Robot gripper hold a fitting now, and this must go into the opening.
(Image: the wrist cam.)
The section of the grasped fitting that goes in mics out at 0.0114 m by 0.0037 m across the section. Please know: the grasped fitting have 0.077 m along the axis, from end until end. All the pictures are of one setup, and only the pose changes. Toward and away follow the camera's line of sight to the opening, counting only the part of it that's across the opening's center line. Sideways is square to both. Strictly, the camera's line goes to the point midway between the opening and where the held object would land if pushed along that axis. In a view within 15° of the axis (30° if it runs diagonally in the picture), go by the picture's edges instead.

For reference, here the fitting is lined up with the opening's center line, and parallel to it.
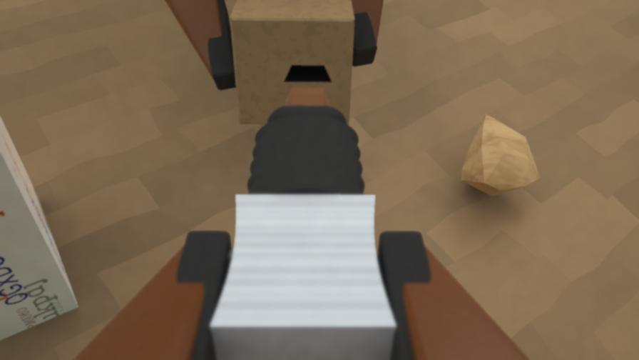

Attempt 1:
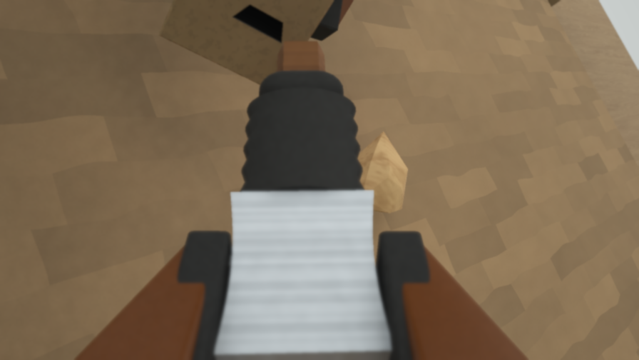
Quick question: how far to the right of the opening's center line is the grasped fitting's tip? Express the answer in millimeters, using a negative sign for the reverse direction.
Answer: +9.7

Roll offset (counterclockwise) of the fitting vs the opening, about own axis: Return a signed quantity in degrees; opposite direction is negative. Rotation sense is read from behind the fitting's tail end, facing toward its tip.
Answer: +31

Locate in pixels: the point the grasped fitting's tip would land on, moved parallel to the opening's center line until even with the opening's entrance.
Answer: [301, 37]

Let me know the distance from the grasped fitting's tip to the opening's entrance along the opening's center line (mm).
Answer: 5.0

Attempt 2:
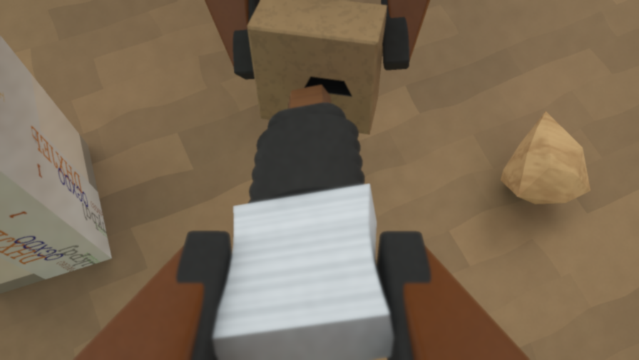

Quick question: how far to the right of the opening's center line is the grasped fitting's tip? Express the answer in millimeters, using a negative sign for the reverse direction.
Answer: -4.2

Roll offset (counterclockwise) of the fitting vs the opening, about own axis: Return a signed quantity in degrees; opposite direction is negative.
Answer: +12

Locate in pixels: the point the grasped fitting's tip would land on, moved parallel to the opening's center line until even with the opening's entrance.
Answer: [311, 82]

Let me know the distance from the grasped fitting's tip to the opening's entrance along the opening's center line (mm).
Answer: 4.3

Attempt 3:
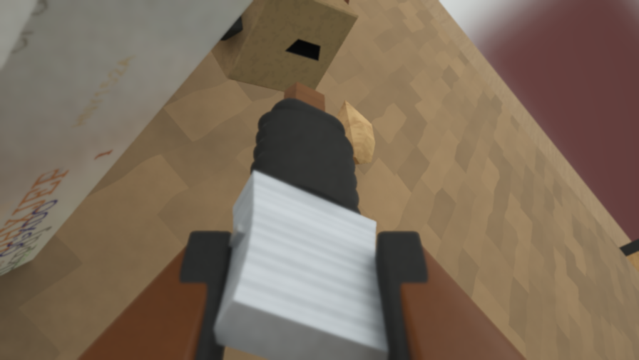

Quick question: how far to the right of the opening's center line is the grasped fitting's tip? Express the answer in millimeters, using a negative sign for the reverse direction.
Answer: -7.0

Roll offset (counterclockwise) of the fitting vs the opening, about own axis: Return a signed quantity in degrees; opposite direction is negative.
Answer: +1

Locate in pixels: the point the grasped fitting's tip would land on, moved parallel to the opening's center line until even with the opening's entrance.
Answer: [266, 36]

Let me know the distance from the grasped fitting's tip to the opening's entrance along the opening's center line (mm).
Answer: 28.3

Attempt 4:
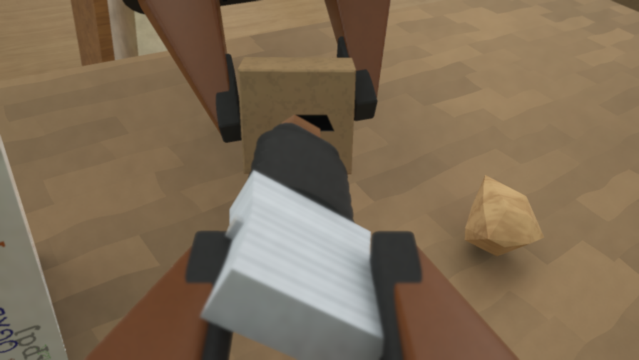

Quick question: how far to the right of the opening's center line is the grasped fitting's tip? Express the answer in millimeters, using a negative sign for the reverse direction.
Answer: -2.1

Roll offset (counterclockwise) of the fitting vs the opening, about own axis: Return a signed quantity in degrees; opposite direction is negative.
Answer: -31

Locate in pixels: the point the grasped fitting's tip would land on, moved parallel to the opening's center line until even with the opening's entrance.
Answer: [304, 115]

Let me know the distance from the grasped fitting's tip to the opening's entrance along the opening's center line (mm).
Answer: 9.6
